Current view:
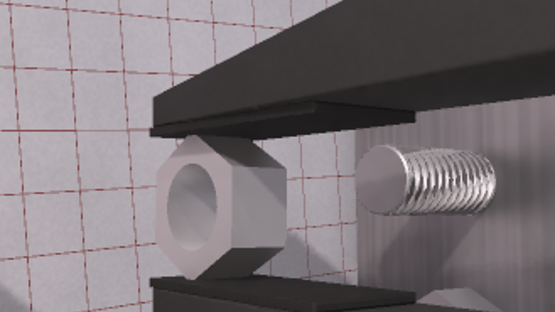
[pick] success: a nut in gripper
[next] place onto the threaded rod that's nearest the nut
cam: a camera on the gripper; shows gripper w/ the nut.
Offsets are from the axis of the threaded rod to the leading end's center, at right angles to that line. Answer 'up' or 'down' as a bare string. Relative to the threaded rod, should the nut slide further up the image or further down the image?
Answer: up
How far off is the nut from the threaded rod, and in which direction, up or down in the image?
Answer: 5 mm down
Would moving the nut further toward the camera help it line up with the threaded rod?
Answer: Yes
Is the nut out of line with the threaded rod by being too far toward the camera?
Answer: No
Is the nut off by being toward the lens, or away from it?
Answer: Away from the lens, 6 mm.
